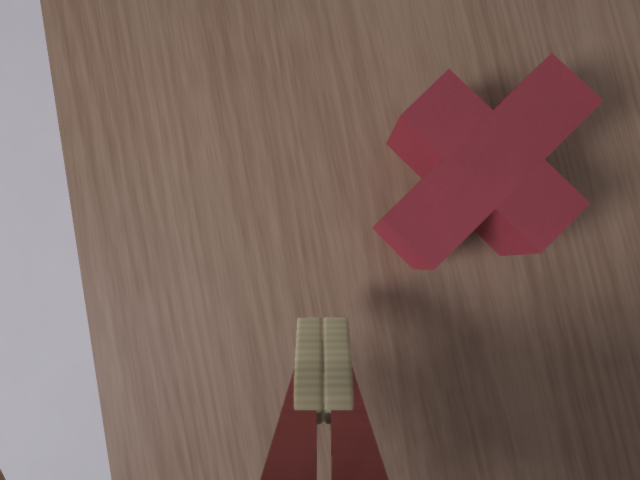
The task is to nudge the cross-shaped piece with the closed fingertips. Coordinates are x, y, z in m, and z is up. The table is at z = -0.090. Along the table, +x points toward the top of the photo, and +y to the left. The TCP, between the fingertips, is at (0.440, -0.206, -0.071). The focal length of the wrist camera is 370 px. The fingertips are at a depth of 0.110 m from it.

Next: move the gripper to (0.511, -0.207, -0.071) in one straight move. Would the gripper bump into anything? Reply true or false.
false
